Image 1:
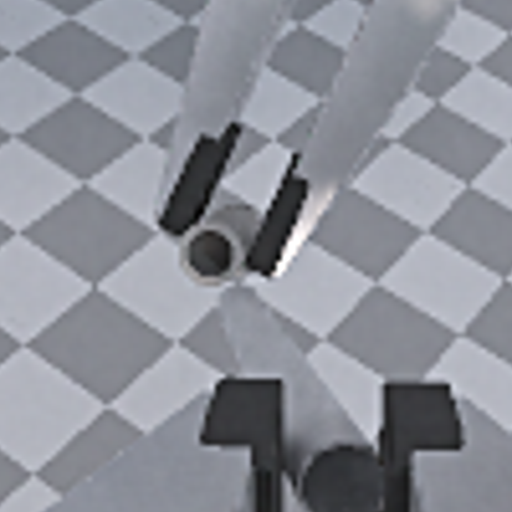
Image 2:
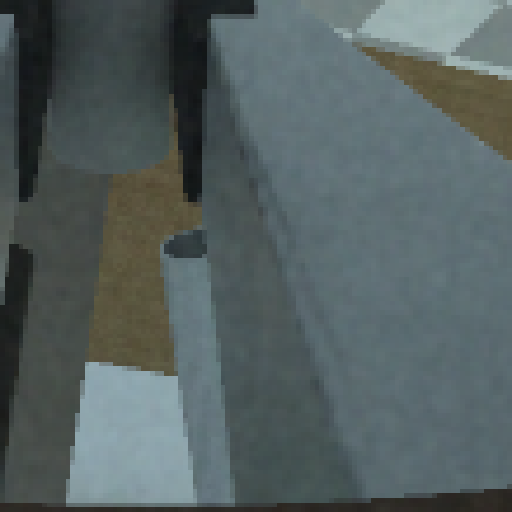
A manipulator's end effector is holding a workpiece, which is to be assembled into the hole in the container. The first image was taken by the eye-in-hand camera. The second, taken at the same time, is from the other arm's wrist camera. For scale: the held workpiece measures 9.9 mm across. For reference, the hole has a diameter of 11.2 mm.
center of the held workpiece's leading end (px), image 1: [238, 304]
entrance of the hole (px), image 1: [210, 254]
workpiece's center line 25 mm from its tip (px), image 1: [246, 319]
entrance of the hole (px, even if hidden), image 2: [110, 146]
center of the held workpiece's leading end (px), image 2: [194, 244]
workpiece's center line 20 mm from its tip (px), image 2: [210, 363]
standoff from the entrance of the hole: 18 mm
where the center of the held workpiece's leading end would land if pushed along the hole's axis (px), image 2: [200, 130]
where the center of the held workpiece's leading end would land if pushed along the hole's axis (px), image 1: [246, 296]

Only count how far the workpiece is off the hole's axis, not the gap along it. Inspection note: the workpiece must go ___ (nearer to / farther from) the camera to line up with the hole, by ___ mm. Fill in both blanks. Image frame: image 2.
Nearer to, 6 mm

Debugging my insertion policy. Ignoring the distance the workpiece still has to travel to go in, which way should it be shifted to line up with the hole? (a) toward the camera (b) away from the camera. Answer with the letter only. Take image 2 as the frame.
a

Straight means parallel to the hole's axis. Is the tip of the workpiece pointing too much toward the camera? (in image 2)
No

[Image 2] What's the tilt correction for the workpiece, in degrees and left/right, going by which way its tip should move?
9° right

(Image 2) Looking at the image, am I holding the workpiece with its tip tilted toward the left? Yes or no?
Yes
